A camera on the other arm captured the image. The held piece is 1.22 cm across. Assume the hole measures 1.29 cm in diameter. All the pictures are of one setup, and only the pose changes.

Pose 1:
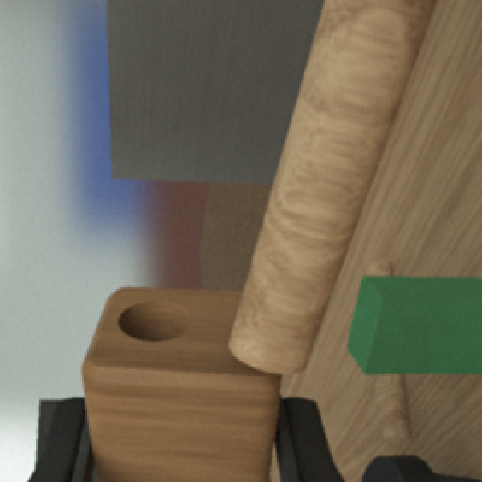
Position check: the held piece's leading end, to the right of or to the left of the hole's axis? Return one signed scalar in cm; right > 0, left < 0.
1.81
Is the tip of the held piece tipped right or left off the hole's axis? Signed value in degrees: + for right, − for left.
-12

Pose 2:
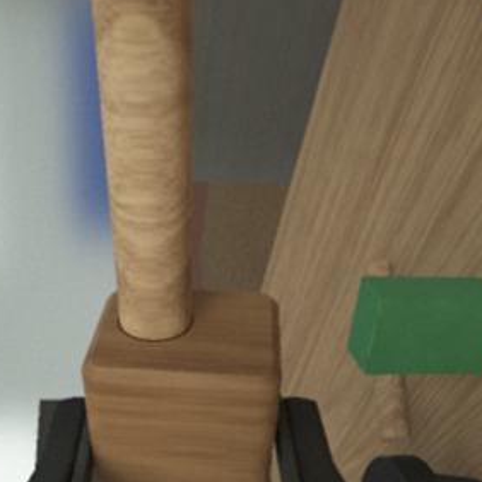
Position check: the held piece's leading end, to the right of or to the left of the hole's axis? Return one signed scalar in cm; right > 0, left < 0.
0.00
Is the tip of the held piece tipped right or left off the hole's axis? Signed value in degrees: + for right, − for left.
0

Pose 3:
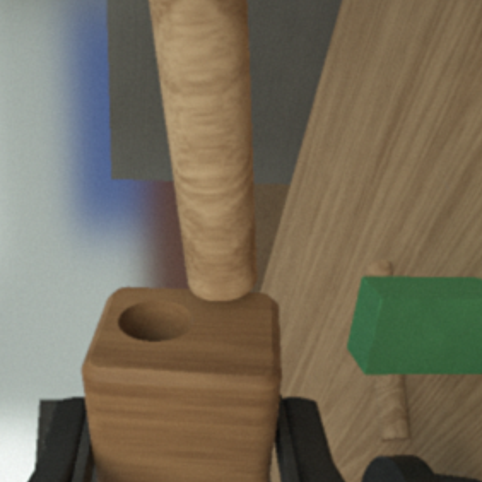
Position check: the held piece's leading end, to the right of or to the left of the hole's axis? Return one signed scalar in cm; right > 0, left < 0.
1.16
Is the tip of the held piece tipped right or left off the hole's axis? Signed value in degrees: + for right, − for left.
6

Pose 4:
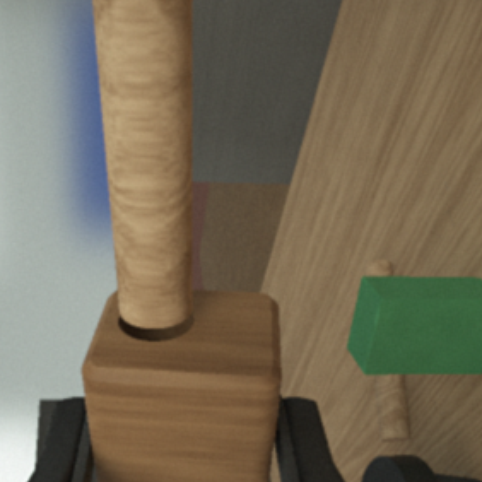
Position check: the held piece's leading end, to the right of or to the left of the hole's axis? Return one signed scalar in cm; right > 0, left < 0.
0.01
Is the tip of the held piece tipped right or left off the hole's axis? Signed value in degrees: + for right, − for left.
0

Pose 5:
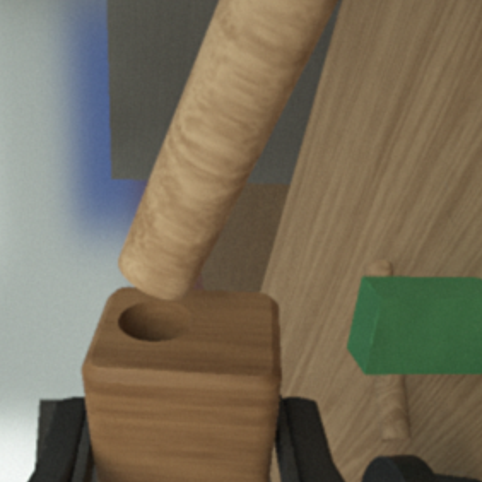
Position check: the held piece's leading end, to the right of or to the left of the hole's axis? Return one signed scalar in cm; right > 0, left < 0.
0.03
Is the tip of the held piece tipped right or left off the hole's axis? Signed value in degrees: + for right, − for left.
-23

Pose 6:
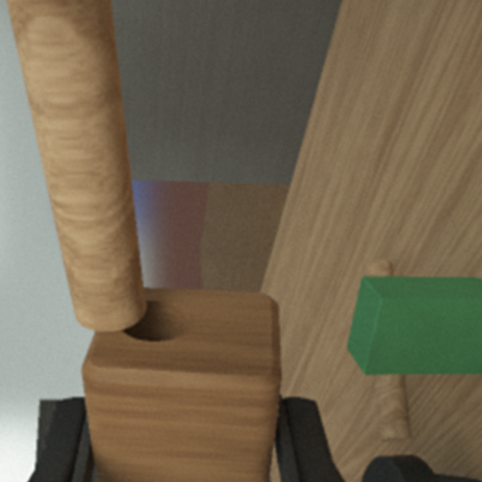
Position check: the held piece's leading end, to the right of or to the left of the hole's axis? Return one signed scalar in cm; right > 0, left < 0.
-0.76
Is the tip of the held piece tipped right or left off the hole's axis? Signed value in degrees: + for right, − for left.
3

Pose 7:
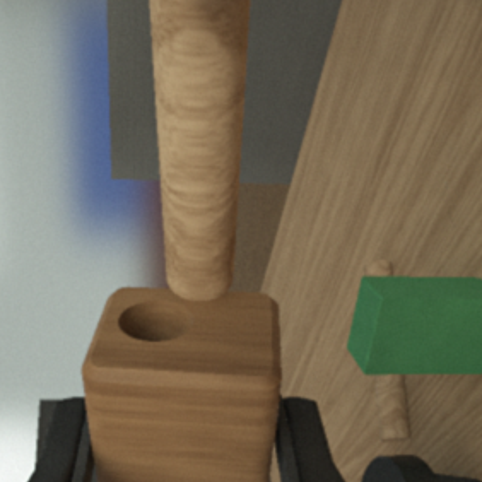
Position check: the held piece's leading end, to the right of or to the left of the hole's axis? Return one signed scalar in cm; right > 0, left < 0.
0.79
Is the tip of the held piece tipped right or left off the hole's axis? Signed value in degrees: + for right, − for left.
1

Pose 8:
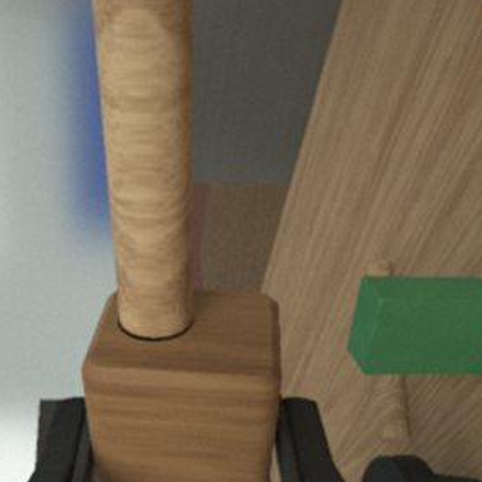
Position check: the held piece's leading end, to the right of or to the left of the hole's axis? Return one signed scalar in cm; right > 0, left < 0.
0.00
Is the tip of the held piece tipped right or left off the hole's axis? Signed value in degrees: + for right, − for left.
0
